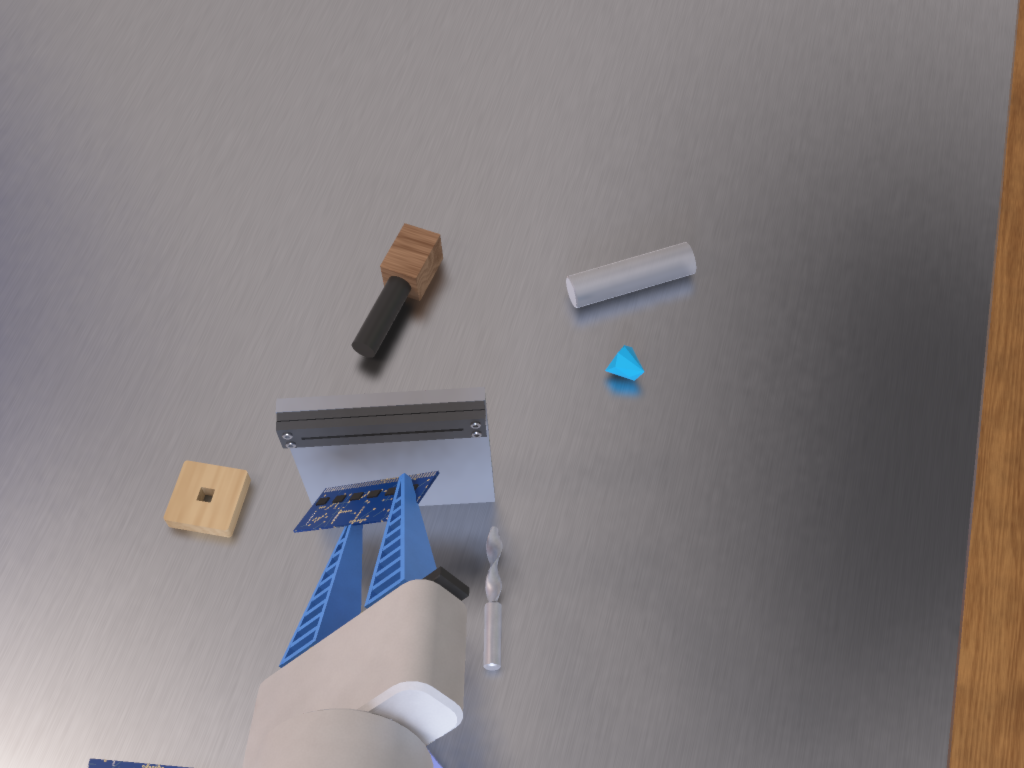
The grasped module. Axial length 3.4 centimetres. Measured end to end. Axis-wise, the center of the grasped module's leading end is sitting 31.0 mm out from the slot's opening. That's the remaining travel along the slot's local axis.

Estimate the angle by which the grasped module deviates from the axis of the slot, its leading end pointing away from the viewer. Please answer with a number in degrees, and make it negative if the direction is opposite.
12
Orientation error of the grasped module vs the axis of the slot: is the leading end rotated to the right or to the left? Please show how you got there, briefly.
Leading end at (380, 480)
30 mm back along its center line: (352, 519)
If it were straight, that would be at (380, 531)
The difference has a component of 28.0 px to the left
At about 1.91 px/mm, that's 28.0 / 1.91 = 14.7 mm
Its tail end leans asin(14.7 / 30) = 29° that way, so its leading end points to the right
Answer: right
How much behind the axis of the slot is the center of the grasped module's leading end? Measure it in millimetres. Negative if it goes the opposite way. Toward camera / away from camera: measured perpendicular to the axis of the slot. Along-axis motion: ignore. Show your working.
Leading end at (380, 480), slot at (382, 434)
Gap along the axis ≈ 31.0 mm
Pushed straight in, it lands at (380, 430)
Its miss has a component of 3.5 px toward the viewer
Scale that way ≈ 0.88 px/mm
Offset = 3.5 / 0.88 = 4.0 mm
Answer: -4.0
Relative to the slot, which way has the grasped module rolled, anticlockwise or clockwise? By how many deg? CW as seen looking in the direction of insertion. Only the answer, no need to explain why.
anticlockwise, 35°
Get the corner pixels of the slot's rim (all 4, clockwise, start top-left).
(303, 437), (460, 428), (461, 430), (304, 439)
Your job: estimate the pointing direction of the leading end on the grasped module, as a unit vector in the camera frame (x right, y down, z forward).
[0.43, -0.63, 0.65]
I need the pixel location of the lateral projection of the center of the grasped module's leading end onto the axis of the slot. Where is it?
(382, 484)
